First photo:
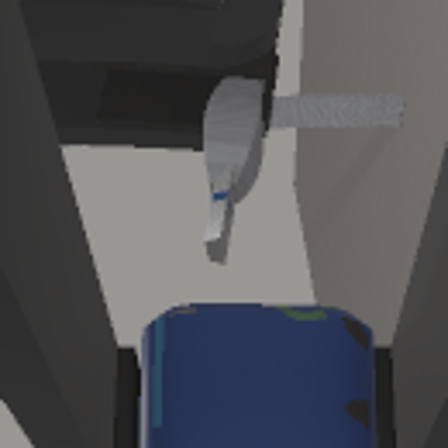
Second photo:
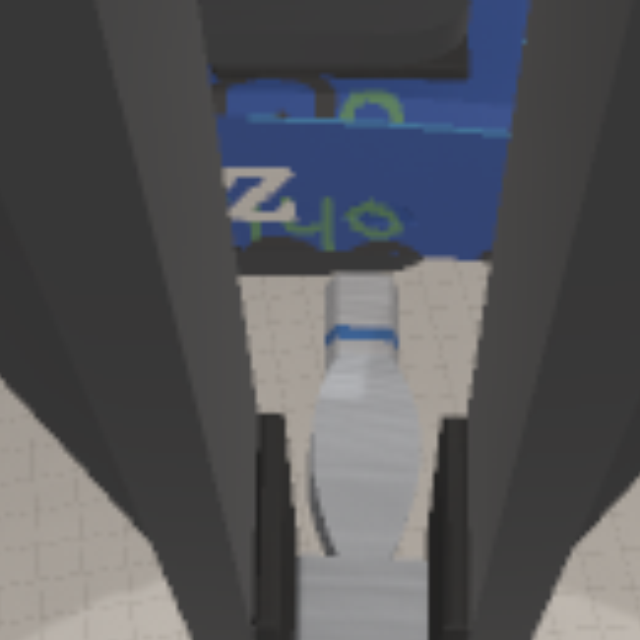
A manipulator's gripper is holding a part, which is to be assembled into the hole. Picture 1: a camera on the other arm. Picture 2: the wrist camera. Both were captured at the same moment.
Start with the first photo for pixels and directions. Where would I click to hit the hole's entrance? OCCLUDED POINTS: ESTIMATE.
(283, 374)
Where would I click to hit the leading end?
(214, 251)
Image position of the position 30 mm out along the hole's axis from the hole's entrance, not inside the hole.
(281, 179)
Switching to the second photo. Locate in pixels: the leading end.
(363, 279)
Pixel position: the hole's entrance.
(379, 213)
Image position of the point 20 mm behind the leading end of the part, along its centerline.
(362, 454)
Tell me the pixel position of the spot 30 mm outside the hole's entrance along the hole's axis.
(358, 427)
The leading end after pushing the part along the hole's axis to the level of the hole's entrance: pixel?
(376, 158)
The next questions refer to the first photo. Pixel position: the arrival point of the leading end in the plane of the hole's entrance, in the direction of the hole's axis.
(213, 371)
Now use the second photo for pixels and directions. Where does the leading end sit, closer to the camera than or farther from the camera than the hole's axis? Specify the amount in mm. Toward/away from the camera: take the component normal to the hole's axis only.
8.9 mm closer
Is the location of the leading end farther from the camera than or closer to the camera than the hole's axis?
Closer
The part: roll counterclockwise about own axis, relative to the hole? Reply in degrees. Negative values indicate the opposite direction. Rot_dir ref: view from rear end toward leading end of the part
-5.3
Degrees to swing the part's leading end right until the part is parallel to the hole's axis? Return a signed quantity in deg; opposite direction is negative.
4.4
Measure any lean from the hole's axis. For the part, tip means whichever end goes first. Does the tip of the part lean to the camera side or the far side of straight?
It leans to the camera side, by 7.0°.
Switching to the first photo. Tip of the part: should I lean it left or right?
Right.
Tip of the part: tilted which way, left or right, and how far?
7.1° to the left
